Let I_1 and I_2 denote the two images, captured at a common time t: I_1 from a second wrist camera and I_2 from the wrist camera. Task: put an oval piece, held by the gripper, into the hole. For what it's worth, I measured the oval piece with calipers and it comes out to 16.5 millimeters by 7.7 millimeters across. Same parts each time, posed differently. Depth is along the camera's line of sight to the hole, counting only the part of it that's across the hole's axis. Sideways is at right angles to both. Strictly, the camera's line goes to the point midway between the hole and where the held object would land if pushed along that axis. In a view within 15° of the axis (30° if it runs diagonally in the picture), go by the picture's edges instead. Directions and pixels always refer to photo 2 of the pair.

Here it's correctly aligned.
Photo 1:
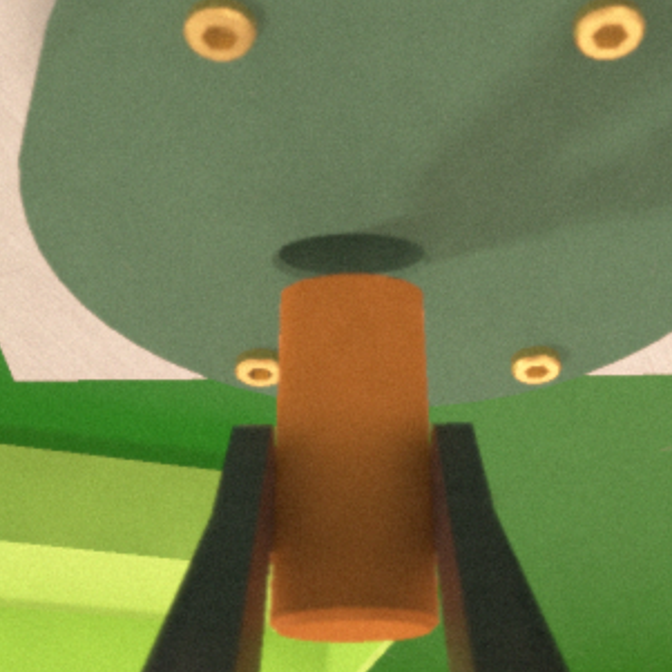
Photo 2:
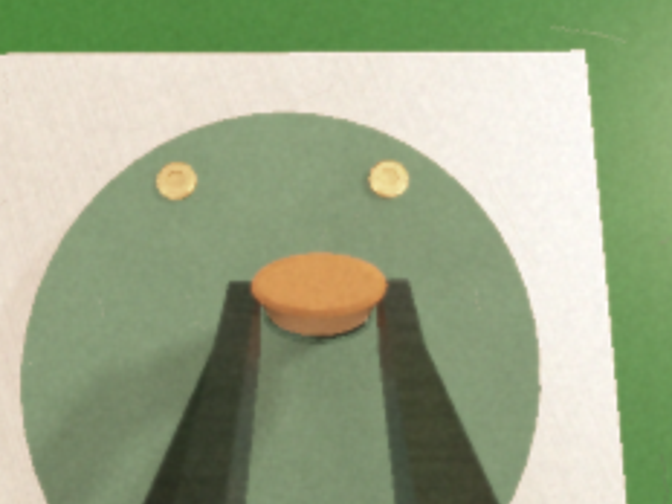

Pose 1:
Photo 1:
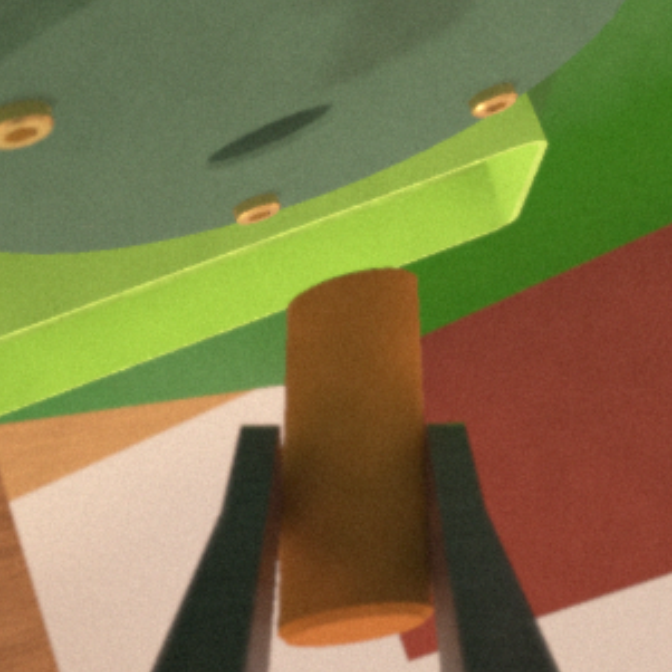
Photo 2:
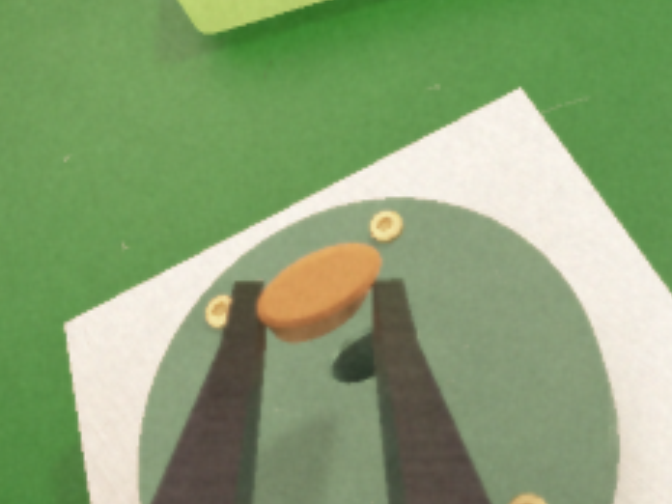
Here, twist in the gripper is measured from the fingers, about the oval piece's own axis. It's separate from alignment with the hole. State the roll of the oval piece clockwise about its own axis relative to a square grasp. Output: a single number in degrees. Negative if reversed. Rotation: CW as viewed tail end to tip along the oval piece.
-27
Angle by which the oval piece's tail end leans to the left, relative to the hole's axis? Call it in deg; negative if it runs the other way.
-3
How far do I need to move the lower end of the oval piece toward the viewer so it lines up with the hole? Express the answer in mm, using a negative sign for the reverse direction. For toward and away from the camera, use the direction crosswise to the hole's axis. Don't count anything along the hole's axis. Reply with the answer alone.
-0.6
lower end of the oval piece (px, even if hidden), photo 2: (319, 311)

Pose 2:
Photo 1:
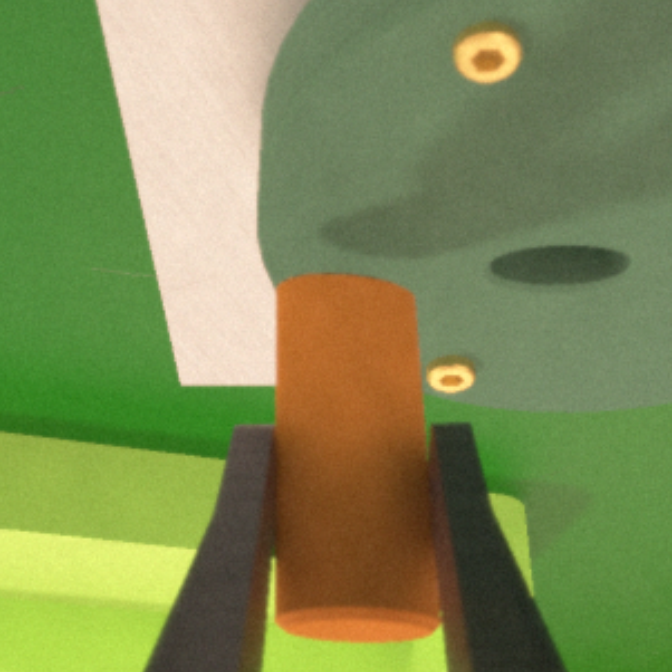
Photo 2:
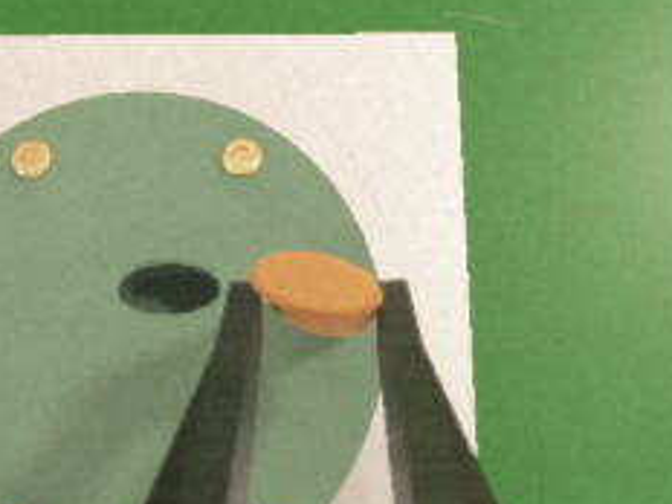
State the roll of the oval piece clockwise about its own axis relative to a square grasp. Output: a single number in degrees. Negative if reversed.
13
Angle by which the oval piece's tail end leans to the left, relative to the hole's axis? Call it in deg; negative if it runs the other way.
2
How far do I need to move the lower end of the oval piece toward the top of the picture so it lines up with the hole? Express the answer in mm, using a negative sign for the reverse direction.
4.2
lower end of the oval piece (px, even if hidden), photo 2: (323, 310)

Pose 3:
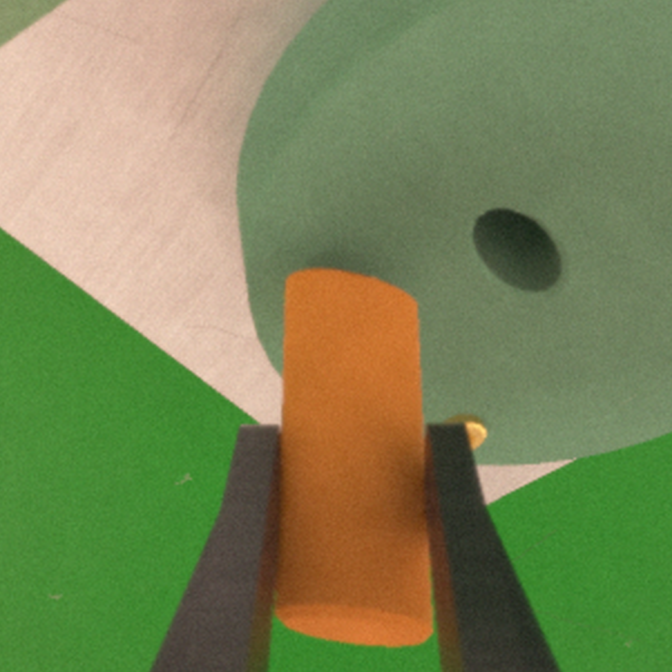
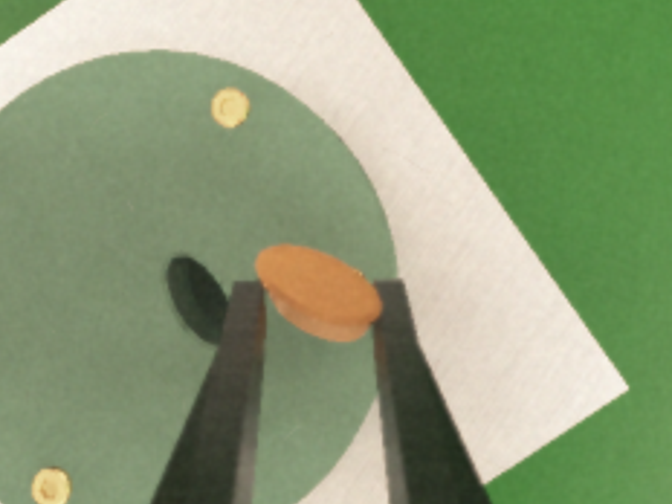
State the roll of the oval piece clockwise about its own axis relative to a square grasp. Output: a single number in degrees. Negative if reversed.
25
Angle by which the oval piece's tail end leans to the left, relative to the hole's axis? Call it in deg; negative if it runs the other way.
-8
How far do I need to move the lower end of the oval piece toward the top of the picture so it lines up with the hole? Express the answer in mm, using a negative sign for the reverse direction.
1.3
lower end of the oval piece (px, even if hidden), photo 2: (318, 311)

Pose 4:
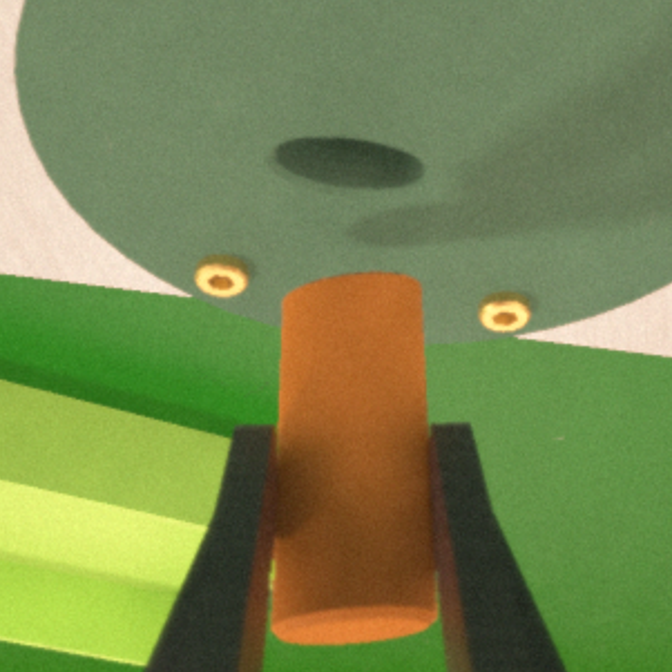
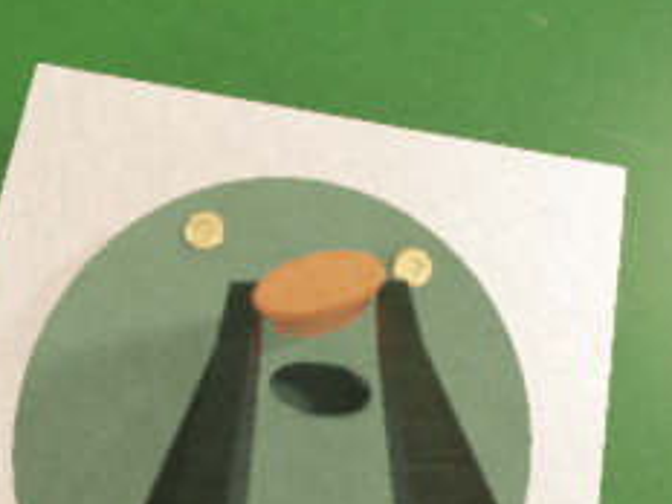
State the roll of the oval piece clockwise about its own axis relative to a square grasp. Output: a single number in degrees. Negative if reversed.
-13
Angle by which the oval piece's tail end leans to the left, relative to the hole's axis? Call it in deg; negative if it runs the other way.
2
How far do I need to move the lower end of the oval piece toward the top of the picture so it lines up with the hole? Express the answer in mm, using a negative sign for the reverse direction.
-12.2
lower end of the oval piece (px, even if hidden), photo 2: (319, 311)

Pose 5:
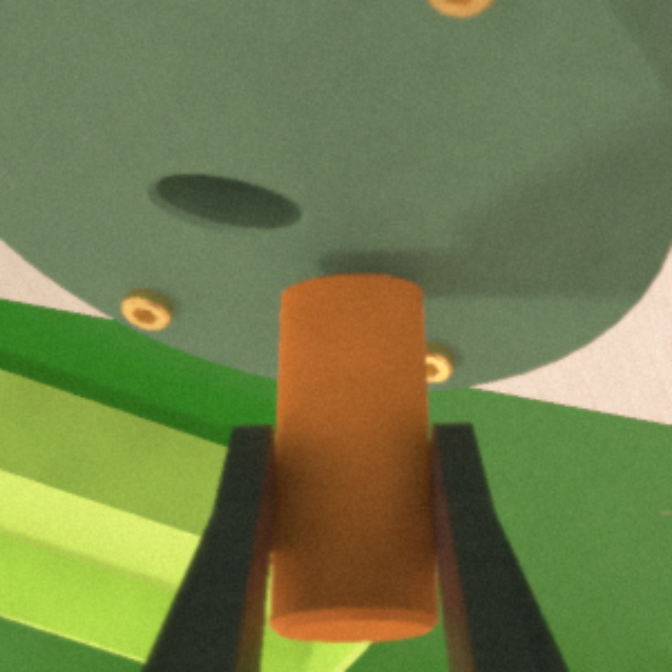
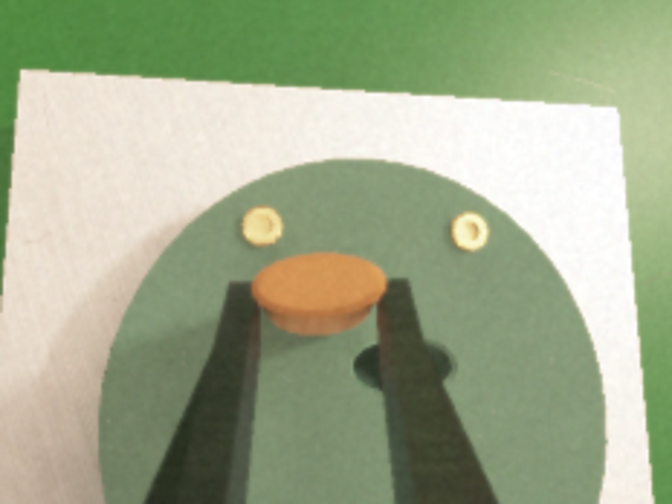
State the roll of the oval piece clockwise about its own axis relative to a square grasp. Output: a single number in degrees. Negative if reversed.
-2
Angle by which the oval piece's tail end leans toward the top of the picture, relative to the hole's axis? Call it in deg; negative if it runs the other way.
3
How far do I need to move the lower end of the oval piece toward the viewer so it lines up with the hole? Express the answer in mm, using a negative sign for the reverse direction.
-14.0
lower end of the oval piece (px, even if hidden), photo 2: (319, 311)
